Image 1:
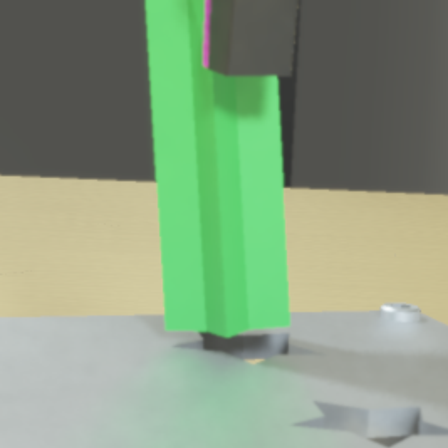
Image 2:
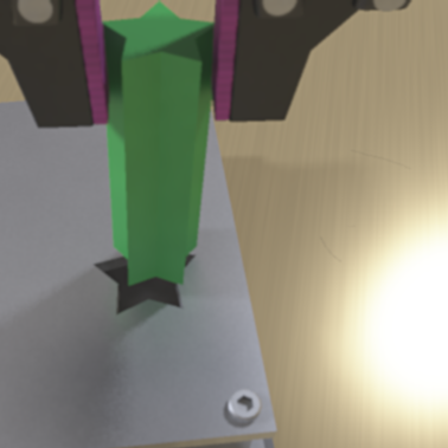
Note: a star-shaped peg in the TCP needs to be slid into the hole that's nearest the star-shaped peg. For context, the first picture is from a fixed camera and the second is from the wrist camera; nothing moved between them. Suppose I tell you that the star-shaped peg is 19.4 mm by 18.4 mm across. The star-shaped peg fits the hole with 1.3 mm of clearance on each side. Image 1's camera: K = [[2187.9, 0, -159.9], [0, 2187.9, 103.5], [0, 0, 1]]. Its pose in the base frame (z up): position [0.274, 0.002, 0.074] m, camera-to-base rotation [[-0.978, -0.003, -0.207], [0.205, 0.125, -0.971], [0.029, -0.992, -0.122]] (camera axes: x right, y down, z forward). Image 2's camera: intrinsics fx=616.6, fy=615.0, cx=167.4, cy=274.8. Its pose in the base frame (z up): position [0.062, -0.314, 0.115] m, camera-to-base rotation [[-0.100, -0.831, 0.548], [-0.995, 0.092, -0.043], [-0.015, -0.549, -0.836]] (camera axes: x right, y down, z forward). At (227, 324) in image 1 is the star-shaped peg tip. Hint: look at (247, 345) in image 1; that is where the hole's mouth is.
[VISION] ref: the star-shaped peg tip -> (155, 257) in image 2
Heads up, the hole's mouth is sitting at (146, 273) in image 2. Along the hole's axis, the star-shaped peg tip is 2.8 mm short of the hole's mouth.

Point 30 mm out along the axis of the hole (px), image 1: (256, 157)
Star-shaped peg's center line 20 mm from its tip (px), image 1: (220, 199)
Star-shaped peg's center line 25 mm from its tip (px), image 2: (157, 175)
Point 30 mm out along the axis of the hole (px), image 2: (139, 186)
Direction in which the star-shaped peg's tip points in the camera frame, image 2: [-0.03, 0.63, 0.78]
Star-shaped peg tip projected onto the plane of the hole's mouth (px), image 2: (155, 264)
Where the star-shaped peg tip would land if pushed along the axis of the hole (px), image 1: (226, 341)
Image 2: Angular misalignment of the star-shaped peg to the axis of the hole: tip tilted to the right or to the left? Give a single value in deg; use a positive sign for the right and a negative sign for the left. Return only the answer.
-3.0
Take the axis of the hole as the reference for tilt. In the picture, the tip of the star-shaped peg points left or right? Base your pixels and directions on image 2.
left
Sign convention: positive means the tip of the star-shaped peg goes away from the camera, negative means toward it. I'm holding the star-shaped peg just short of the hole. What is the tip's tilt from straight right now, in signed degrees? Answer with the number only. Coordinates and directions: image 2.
-5.3
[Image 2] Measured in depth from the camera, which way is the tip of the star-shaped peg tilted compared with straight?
Toward the camera
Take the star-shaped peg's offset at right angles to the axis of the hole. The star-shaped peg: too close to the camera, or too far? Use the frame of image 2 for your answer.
Too far
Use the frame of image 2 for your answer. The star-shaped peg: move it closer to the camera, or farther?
Closer
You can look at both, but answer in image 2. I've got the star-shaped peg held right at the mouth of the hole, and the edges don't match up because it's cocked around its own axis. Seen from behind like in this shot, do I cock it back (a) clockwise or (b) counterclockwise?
b
